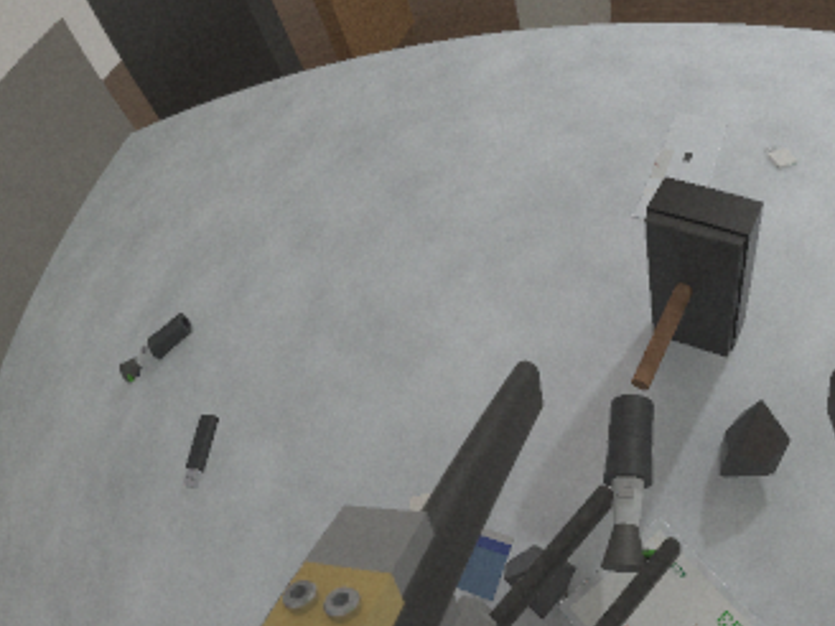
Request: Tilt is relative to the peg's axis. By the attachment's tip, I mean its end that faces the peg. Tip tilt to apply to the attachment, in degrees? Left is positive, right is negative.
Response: -18°
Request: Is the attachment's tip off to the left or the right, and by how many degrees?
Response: The left, 18°
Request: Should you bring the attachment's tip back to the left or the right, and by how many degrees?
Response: The right, 18°
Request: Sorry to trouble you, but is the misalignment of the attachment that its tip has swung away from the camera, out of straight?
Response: Yes
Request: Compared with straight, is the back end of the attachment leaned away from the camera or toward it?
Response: Toward the camera
